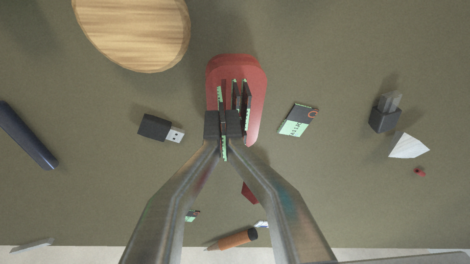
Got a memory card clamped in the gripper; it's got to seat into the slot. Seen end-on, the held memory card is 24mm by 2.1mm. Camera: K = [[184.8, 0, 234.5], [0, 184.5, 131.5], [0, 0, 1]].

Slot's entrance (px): (223, 97)
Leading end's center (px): (219, 104)
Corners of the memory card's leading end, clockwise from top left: (216, 86), (220, 85), (221, 119), (218, 119)
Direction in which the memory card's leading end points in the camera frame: [-0.13, -0.67, 0.73]
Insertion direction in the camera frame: [-0.12, -0.67, 0.73]
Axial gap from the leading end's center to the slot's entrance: 7.6 mm
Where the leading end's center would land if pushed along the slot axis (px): (218, 97)
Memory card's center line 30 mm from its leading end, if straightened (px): (223, 139)
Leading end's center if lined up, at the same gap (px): (224, 103)
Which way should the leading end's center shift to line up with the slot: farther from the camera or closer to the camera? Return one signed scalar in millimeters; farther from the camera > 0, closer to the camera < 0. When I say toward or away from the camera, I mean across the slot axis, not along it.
+0.3
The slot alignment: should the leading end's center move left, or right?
Right
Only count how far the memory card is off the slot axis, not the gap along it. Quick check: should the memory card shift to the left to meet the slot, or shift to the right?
It should shift to the right.
